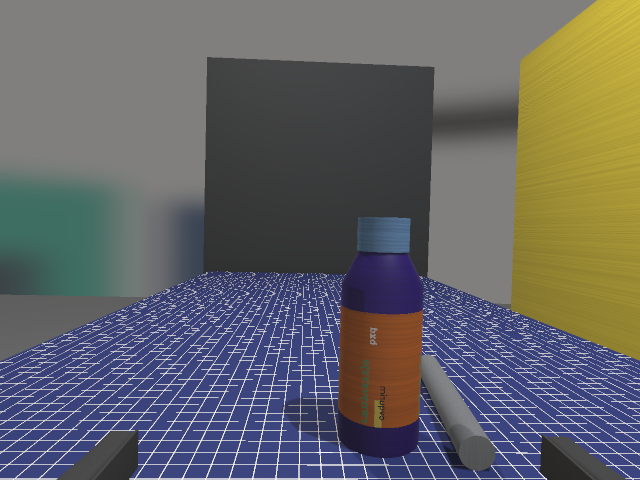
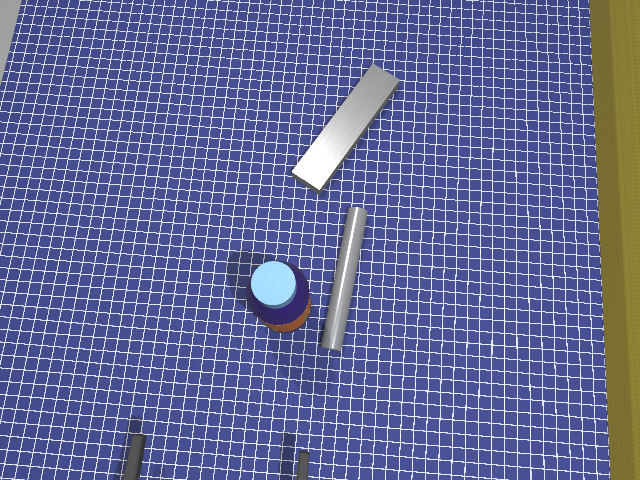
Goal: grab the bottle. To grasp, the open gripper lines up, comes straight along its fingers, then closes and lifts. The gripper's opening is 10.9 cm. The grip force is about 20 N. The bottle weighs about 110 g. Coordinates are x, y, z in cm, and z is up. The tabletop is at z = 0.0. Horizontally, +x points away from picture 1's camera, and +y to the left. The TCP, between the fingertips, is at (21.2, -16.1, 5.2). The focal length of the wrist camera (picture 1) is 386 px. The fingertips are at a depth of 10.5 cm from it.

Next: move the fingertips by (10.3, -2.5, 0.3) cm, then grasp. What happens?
It's held firmly, and lifts cleanly.

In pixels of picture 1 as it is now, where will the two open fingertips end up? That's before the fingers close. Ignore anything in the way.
(276, 334) and (477, 338)

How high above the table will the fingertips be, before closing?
5.5 cm
